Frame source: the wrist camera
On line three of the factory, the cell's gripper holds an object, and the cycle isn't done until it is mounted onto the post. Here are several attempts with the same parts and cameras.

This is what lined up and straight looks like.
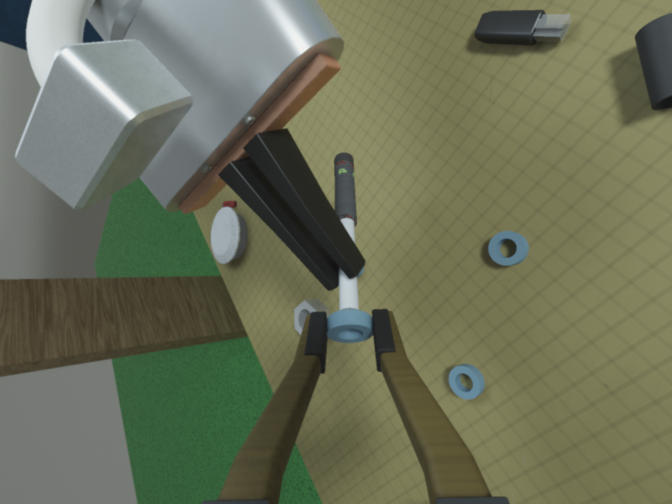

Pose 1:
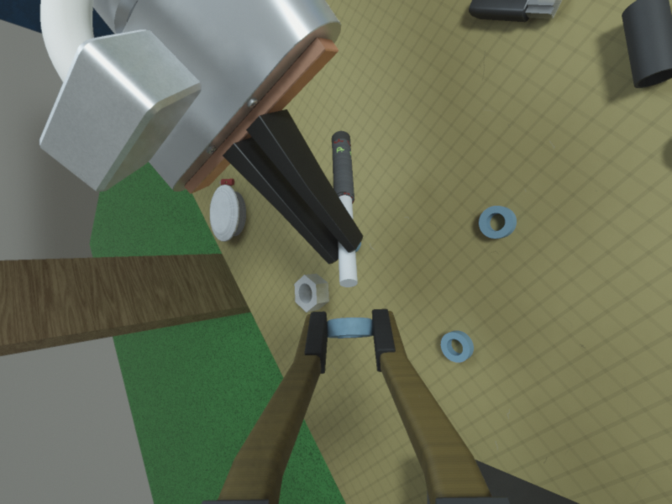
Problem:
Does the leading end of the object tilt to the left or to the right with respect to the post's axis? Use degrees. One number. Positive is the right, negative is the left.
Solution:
1
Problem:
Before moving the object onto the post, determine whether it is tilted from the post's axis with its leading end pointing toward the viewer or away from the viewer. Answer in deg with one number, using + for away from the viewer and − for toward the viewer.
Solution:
-14
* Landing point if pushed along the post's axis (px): (347,278)

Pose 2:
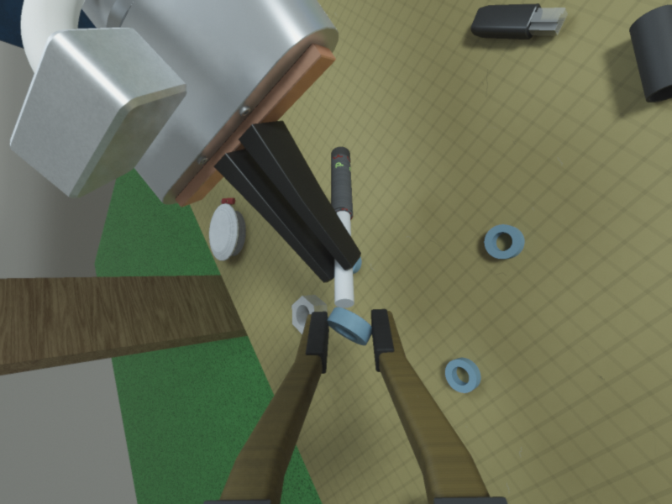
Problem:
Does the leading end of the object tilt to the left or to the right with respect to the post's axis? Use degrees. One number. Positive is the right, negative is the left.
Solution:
31
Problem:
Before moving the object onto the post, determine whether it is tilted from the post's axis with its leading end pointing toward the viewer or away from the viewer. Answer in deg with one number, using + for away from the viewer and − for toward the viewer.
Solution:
-9
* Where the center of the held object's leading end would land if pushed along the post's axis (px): (353,305)

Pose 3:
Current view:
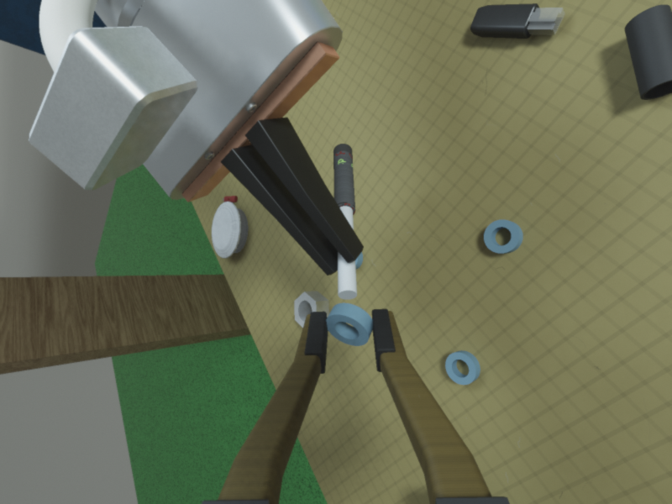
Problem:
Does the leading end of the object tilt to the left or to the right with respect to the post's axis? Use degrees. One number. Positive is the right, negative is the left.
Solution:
23
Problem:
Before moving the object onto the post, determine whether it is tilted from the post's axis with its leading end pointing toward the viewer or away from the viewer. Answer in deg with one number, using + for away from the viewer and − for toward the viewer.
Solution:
13
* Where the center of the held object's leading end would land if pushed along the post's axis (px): (351,295)

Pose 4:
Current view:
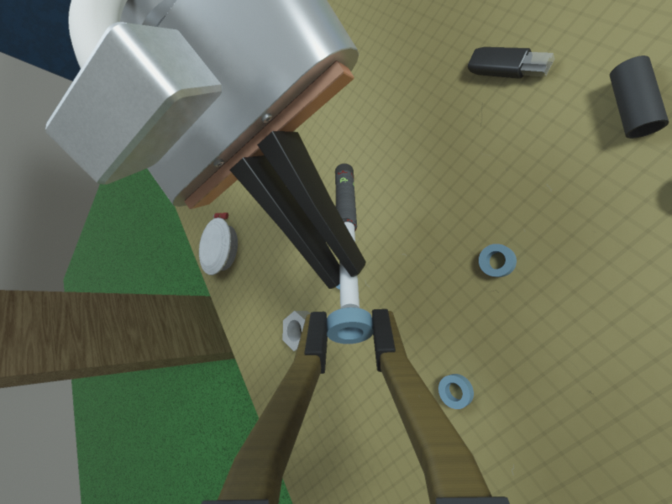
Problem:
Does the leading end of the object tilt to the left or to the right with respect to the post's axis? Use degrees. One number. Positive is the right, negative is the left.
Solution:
-2
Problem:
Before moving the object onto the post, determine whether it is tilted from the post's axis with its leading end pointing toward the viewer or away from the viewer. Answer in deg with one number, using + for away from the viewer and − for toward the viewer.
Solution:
0
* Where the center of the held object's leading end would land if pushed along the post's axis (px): (348,306)

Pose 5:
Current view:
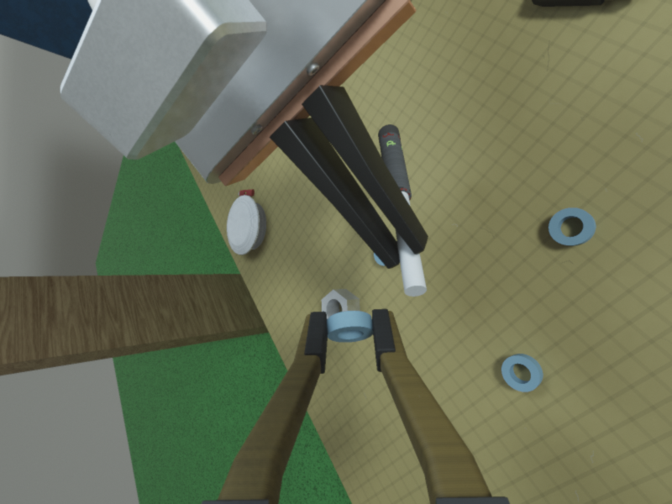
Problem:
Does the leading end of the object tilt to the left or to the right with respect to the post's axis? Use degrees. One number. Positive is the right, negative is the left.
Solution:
-3
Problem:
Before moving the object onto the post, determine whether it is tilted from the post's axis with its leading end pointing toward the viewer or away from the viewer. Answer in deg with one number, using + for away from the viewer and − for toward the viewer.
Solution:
-4
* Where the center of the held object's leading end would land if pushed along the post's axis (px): (348,313)

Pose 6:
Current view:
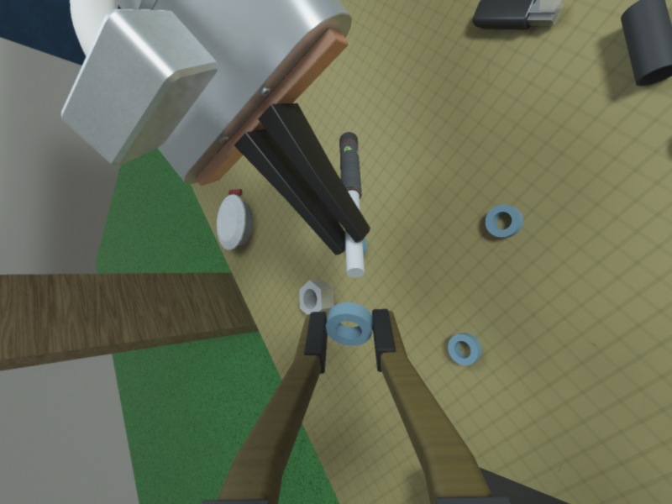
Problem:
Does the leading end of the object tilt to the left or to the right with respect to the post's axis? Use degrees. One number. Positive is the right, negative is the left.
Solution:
8
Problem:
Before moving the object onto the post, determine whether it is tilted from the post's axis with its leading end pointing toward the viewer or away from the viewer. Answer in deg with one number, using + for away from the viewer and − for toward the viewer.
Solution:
18
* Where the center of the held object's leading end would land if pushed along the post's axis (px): (348,273)

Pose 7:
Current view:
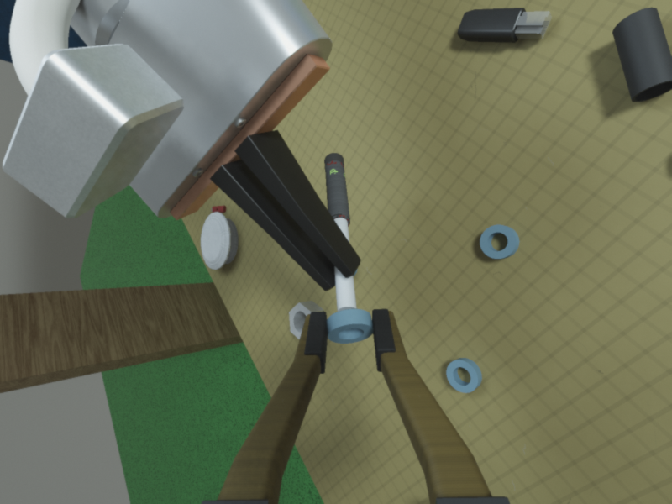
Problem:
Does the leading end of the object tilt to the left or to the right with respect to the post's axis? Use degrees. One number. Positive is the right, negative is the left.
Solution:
-3
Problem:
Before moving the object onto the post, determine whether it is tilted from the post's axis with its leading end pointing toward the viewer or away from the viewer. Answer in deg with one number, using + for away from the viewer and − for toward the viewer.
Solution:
0
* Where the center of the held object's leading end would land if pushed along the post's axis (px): (347,311)
